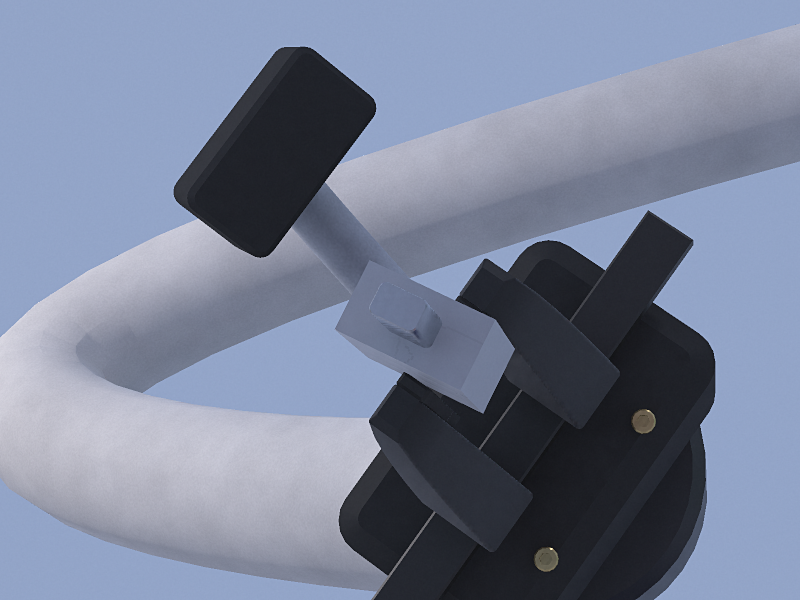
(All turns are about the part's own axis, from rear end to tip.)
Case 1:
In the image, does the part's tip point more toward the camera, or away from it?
toward
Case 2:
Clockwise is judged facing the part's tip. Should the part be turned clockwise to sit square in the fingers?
yes
